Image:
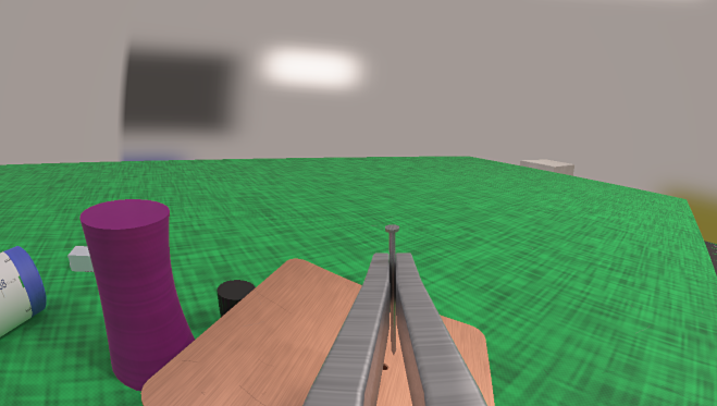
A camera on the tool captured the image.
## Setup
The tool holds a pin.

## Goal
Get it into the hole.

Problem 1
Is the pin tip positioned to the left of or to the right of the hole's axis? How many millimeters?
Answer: Right, 1 mm

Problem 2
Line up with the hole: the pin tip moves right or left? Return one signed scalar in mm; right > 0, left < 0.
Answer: -1

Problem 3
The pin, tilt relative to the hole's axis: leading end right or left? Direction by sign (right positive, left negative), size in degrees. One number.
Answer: +19.0

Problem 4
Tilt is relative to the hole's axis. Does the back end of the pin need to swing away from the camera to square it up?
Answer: Yes

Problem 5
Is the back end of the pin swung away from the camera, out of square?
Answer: No

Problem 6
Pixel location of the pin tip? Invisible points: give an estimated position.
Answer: [393, 355]

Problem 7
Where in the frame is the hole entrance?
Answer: [383, 366]

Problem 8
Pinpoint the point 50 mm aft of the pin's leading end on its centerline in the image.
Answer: [392, 242]

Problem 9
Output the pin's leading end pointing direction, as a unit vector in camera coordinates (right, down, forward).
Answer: [0.01, 0.98, 0.20]

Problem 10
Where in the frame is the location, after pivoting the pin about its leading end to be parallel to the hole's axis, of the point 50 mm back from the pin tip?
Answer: [446, 248]

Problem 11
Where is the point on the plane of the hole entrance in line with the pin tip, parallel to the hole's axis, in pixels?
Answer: [386, 369]
